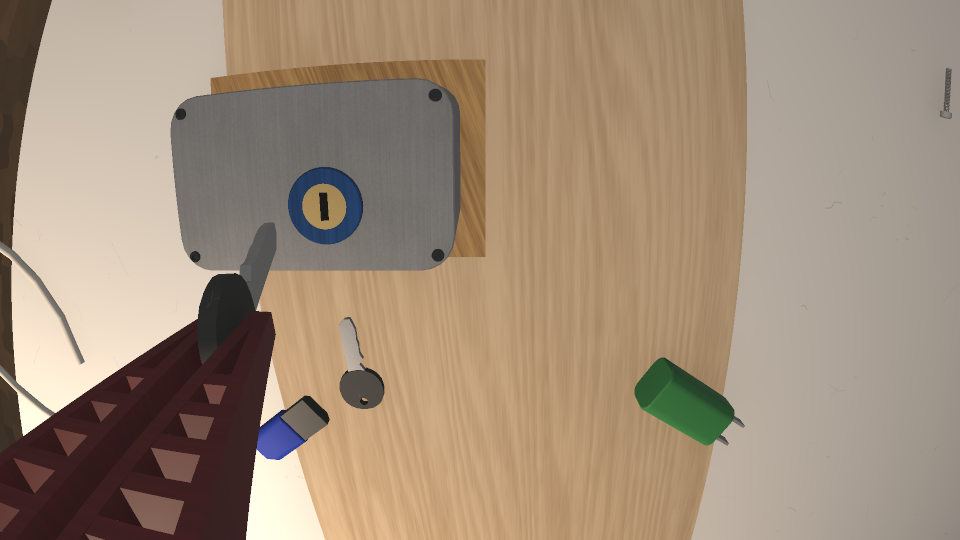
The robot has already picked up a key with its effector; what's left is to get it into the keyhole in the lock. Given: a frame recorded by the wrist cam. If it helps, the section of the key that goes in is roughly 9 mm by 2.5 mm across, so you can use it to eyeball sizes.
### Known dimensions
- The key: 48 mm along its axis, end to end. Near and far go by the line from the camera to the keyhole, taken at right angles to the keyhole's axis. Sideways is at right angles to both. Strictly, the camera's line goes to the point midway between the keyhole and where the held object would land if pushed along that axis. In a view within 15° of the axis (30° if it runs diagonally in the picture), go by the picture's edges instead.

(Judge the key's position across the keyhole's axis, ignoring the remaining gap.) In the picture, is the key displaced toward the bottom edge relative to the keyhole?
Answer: No
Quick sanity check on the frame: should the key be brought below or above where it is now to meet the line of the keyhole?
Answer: Below
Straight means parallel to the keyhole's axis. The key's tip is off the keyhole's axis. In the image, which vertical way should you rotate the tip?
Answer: Down
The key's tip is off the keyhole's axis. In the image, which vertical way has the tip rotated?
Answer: Up
